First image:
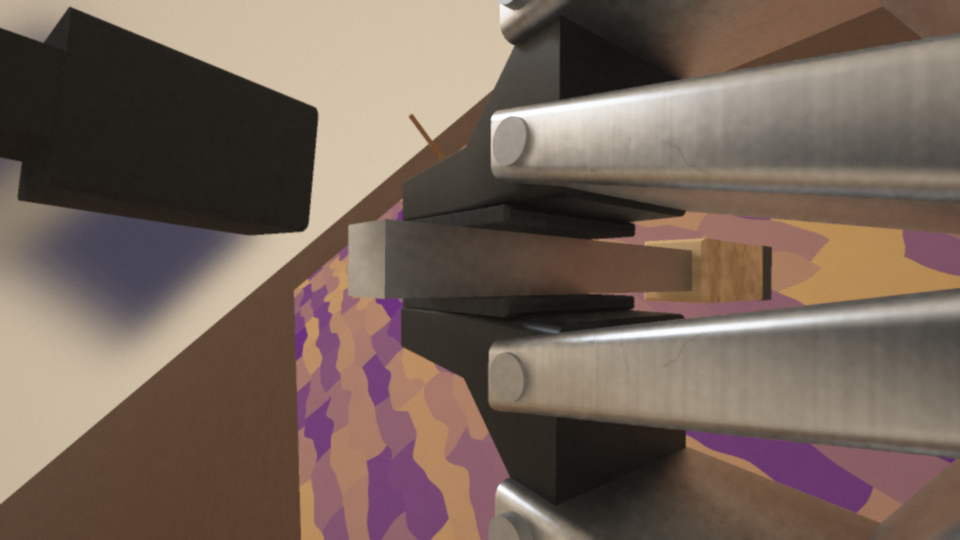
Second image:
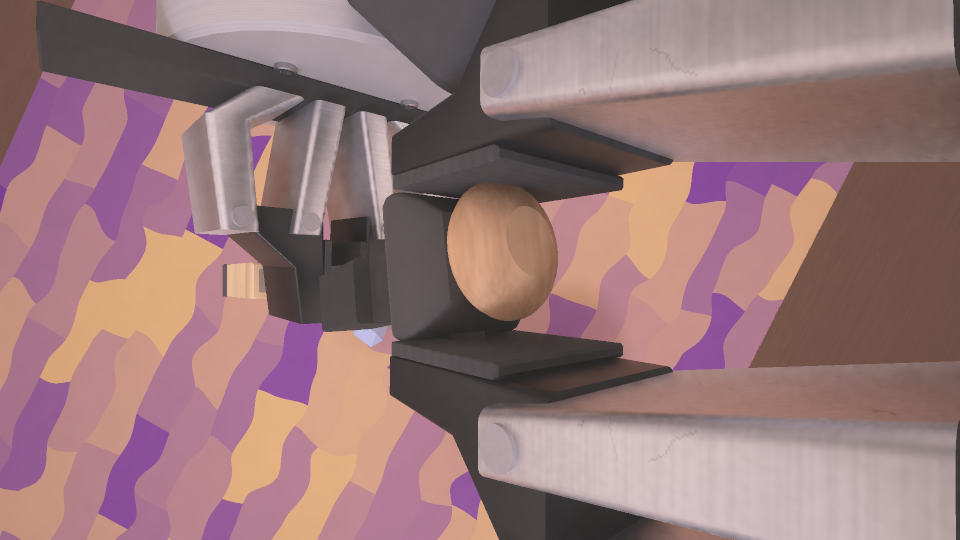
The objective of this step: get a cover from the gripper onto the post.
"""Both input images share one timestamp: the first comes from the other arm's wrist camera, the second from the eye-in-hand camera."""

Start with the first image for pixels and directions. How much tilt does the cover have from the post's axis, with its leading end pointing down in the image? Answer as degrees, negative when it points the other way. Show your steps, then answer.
Leading end at [282, 175]
10 mm back along its center line: [173, 147]
If it were straight, that would be at [167, 159]
The difference has a component of 11.2 px up in the image
At about 11.61 px/mm, that's 11.2 / 11.61 = 1.0 mm
Its back end leans asin(1.0 / 10) = 6° that way, so its leading end points down in the image
=> 6
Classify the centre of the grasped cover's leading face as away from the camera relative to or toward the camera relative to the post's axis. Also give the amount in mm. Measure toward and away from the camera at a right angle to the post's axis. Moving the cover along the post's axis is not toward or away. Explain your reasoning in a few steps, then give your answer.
The first image: leading end at [282, 175], post at [365, 259]
The second image: leading end at [347, 302], post at [366, 281]
Let g be the gap along the axis, d the offset away from the first image's camera, and s the offset downward in the first image
s ≈ -7.8 mm
In the first image it looks 8.6 mm out along the axis: 0.88 g + 0.47 d + 0.04 s = 8.6
In the second image it looks 4.7 mm across the axis (down is positive): 0.99 d + 0.11 s = 4.7
Solving: g = 7.1 mm, d = 5.6 mm
=> away, 5.6 mm
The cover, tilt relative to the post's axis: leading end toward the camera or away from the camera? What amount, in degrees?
away, 9°
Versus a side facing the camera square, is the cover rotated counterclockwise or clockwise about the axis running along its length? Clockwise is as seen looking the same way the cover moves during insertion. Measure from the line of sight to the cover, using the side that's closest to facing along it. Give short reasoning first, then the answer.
Across its leading end, its midline runs from [276, 234] to [287, 118]
Square to the camera, that would run from [269, 233] to [295, 117]
So it's rolled about 14° counterclockwise
=> counterclockwise
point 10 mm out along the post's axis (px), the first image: [266, 256]
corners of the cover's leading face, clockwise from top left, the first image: [258, 128], [321, 106], [309, 232], [248, 236]
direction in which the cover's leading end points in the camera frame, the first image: [0.62, 0.09, 0.78]
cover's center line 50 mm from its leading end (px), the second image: [488, 255]
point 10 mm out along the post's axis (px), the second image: [387, 281]
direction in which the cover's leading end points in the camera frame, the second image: [-0.59, 0.18, 0.78]
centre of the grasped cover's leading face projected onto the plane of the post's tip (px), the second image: [333, 301]
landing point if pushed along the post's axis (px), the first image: [346, 185]
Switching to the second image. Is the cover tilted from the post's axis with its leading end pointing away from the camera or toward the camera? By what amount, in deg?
away, 5°
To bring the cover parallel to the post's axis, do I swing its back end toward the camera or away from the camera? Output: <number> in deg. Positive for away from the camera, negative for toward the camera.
5
